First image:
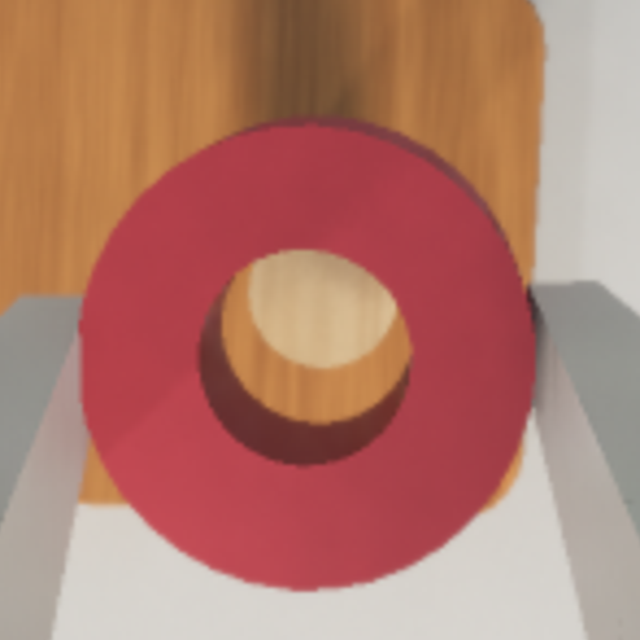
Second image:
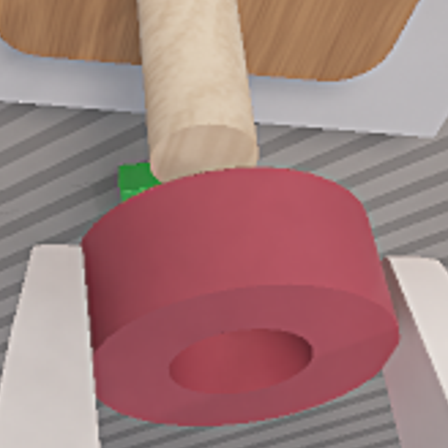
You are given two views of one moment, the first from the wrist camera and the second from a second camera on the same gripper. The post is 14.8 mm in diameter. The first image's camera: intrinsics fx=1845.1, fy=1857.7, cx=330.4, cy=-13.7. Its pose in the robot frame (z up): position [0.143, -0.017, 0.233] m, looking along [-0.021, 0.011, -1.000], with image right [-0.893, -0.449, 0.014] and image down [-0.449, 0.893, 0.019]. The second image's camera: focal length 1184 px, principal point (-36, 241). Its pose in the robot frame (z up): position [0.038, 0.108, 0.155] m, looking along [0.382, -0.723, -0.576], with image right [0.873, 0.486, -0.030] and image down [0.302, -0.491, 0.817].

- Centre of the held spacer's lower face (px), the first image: (318, 324)
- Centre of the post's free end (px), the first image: (323, 292)
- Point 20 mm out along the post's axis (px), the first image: (325, 334)
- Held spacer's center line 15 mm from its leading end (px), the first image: (305, 355)
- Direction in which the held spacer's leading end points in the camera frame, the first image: [0.06, 0.02, 1.00]
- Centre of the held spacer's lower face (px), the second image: (218, 251)
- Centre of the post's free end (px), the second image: (203, 159)
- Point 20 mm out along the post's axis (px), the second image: (217, 279)
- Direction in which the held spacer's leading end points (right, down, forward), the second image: [-0.04, -0.84, 0.54]
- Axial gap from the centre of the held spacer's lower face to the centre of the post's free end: 16 mm
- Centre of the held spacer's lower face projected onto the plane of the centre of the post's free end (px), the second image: (208, 159)
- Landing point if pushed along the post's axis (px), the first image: (317, 293)

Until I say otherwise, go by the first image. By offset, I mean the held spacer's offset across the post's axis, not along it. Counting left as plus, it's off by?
1 mm

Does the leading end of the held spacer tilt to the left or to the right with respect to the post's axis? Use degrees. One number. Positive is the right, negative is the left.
4

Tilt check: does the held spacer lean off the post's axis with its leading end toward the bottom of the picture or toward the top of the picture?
Down
